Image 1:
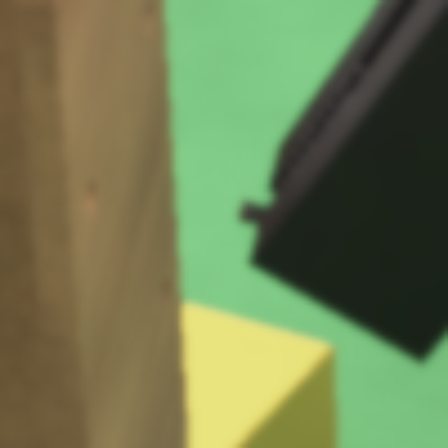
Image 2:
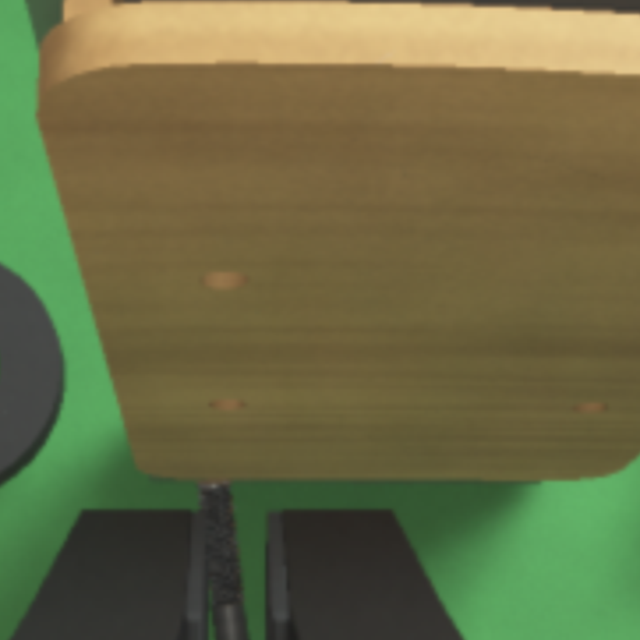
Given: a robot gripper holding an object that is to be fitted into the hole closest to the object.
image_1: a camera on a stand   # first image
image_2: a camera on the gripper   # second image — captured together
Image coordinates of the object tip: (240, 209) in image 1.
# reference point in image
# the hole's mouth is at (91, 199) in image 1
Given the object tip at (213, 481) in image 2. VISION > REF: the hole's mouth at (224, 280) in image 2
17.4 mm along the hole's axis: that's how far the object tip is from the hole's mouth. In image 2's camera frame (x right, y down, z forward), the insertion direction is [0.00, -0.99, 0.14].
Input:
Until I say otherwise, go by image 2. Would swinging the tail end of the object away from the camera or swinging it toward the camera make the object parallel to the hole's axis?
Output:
toward

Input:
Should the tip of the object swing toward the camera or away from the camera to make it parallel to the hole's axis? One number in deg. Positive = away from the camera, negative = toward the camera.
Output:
20.2

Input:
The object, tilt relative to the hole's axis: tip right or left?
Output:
left

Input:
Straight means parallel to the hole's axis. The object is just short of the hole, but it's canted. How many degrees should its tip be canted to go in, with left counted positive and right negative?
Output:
-6.9°

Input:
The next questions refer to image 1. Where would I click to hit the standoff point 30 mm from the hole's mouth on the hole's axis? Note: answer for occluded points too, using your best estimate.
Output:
(351, 210)

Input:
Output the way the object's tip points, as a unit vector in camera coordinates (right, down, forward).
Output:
[-0.96, -0.26, -0.11]

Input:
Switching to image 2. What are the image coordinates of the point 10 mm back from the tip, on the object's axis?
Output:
(227, 600)

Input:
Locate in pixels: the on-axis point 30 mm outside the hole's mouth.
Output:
(223, 636)

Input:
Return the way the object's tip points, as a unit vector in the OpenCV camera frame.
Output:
[-0.12, -0.97, -0.22]

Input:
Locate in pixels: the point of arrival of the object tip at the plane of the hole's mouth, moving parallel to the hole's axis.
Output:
(214, 280)

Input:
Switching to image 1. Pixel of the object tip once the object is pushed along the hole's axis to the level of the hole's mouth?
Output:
(90, 203)
